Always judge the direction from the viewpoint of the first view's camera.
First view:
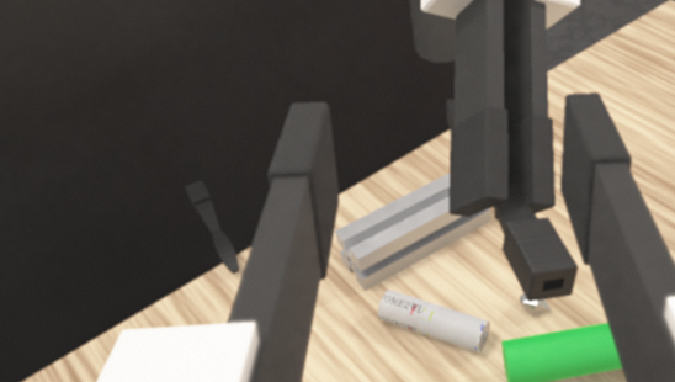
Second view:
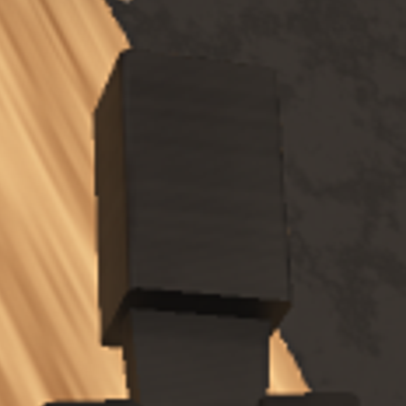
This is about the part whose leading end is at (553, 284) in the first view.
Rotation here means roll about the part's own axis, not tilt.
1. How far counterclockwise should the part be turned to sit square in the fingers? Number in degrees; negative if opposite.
-15.1
